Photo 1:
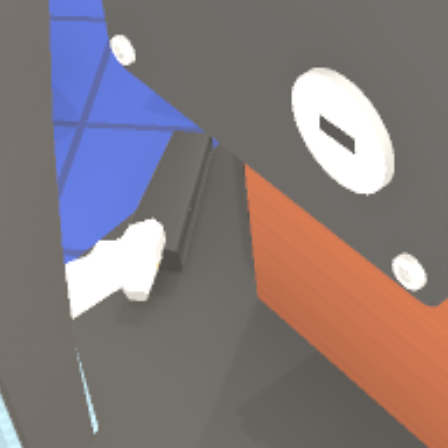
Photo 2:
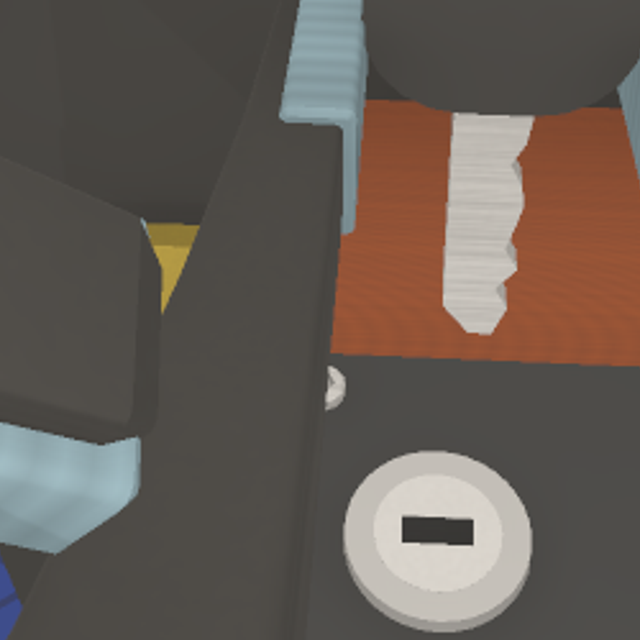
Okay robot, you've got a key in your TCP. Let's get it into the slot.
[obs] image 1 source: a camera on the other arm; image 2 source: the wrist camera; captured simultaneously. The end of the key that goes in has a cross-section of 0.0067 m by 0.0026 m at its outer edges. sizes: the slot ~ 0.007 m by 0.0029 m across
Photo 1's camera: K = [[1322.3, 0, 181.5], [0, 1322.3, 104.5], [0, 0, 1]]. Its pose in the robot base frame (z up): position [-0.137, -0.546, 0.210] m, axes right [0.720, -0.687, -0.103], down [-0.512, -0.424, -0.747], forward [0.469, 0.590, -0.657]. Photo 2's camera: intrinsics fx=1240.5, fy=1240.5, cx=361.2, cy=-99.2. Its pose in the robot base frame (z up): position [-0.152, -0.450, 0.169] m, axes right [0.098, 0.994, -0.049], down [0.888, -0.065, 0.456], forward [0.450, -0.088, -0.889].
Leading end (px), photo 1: (159,229)
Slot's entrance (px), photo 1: (337,134)
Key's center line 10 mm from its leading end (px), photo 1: (95,271)
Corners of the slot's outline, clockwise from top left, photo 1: (319,113), (355,139), (355,155), (319,129)
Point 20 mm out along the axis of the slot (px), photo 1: (221,208)
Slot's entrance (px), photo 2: (437,530)
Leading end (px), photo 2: (479,322)
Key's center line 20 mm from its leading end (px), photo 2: (493,137)
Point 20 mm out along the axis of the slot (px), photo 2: (445,386)
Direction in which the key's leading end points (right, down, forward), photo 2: [-0.02, 0.90, 0.44]
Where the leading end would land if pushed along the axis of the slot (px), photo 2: (464,530)
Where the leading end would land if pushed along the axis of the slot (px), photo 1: (323,125)
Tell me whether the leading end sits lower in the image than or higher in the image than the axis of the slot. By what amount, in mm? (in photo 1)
2 mm higher
